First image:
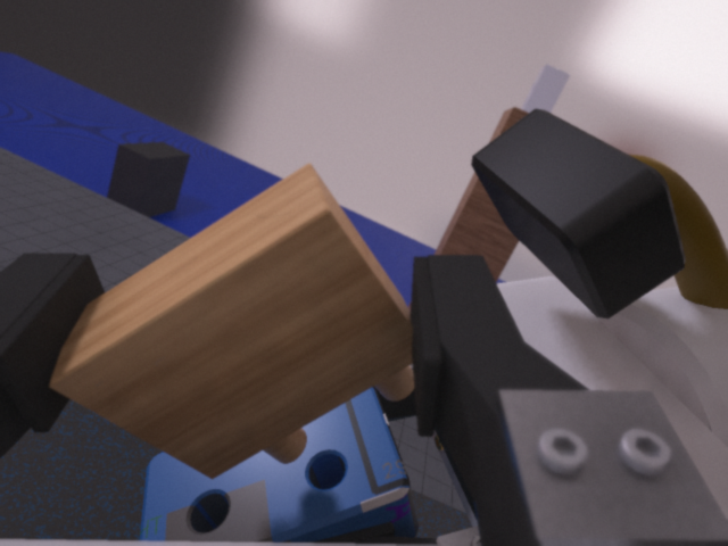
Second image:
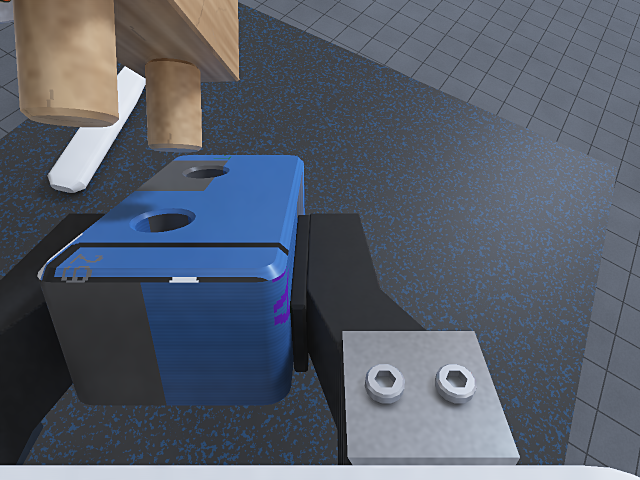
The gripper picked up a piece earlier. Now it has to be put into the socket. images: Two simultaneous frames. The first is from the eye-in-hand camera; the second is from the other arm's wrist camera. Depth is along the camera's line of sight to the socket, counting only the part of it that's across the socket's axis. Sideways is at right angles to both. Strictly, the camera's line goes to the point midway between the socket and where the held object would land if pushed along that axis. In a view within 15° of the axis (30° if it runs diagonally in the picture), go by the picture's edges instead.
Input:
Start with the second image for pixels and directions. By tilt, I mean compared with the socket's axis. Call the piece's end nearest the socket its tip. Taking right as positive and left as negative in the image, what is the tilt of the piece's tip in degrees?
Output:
-7°
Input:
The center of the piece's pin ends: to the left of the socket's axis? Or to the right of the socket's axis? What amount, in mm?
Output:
6.2 mm left
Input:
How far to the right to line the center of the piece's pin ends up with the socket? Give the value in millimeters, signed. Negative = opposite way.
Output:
6.2
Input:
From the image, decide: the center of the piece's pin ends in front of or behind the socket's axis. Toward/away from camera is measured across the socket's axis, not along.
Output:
In front
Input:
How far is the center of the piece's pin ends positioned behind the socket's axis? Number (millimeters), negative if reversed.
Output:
-20.7
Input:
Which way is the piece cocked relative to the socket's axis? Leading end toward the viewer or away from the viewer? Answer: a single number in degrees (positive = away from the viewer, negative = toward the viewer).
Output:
-18
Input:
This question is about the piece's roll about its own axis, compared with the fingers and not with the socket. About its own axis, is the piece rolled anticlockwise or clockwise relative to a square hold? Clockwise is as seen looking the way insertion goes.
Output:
Anticlockwise
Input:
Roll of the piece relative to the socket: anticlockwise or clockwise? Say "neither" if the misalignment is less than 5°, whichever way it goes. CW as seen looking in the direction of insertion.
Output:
neither
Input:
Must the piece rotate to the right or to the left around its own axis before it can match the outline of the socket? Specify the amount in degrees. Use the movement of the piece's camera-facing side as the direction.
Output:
1° right
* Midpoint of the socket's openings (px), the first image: (268, 490)
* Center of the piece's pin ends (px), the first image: (345, 415)
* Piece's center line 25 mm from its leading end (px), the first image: (279, 354)
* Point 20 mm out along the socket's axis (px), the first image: (240, 440)
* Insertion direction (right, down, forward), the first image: [0.15, 0.78, 0.61]
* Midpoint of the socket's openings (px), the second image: (188, 191)
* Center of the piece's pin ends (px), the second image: (136, 139)
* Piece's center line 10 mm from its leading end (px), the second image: (133, 60)
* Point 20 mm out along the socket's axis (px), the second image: (172, 81)
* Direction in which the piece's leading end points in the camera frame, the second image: [0.00, 0.99, 0.10]
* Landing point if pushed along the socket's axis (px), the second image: (155, 240)
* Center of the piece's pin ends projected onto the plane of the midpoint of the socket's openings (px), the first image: (356, 452)
